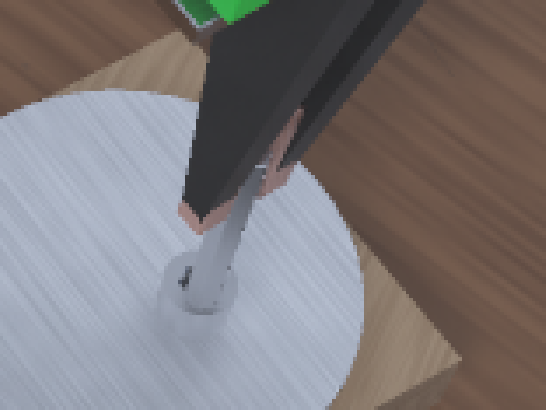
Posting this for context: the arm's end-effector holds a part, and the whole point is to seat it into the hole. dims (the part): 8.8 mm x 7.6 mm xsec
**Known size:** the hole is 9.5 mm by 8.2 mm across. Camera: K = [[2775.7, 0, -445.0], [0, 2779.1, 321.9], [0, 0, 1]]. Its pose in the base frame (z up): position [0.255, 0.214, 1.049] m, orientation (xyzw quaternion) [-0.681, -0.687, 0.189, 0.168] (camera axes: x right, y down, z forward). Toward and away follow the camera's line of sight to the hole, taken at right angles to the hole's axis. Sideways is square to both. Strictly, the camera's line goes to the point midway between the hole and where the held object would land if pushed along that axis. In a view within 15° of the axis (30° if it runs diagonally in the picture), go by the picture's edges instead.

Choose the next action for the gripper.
Roll the part 3 degrees clockwise, as seen from its top. Move the part 1.3 mm left and 3.5 mm away from the camera. Then guide it straight in.
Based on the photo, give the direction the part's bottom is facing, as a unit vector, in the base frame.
[0.00, 0.00, -1.00]
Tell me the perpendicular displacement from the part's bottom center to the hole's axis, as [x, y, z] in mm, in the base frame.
[-3.7, 0.1, 0.0]
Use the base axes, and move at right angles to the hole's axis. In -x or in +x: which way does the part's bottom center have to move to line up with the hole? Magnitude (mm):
3.7 mm -x
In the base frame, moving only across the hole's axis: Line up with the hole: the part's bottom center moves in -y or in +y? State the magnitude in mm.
0.1 mm +y
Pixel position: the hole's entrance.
(200, 282)
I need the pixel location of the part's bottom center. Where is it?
(202, 296)
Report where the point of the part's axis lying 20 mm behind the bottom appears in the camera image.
(217, 252)
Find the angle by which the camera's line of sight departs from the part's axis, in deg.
32
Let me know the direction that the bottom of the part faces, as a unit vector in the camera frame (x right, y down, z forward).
[0.03, 0.49, 0.87]
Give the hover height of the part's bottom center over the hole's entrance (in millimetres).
0.1
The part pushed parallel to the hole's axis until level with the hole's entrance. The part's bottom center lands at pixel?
(201, 296)
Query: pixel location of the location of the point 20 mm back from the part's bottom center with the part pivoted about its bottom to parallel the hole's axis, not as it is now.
(217, 252)
